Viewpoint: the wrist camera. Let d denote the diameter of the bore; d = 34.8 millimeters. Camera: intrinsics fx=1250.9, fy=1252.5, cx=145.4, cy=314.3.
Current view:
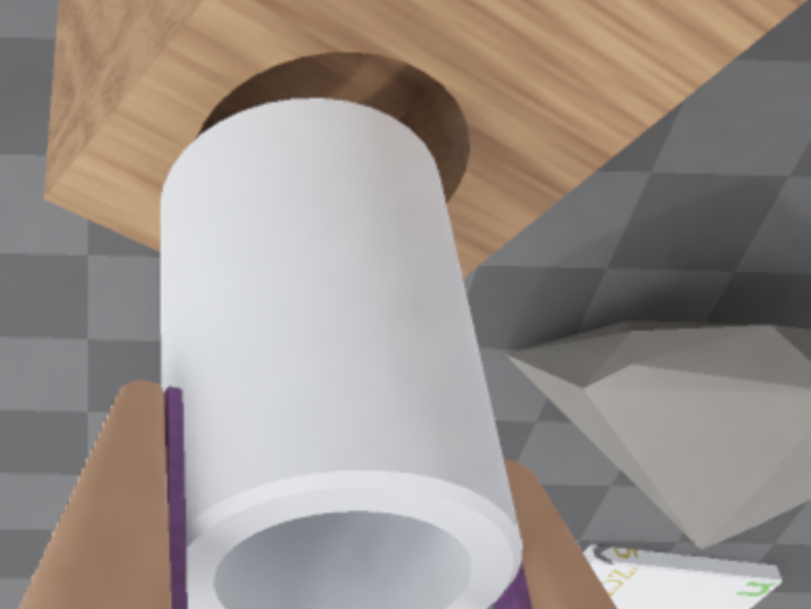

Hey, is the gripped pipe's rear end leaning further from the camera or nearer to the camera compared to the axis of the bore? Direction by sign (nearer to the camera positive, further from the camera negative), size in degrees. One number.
0

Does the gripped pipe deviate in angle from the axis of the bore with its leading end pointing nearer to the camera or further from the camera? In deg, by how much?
0 degrees
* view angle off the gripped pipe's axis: 44 degrees
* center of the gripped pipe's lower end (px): (299, 208)
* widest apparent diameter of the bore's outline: 281 px
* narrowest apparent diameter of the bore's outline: 204 px
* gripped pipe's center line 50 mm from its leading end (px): (340, 569)
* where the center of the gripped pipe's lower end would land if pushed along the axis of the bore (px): (295, 173)
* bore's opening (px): (329, 164)
